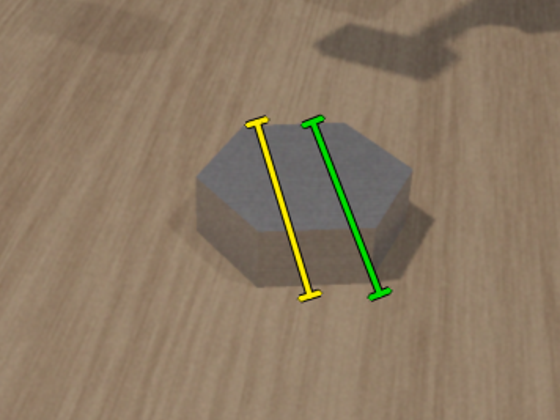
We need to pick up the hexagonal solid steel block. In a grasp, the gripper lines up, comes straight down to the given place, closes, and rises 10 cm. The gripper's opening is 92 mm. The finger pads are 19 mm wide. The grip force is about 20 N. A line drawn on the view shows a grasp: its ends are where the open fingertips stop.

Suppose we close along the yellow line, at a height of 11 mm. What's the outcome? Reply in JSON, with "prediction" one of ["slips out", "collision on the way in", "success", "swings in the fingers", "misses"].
{"prediction": "success"}
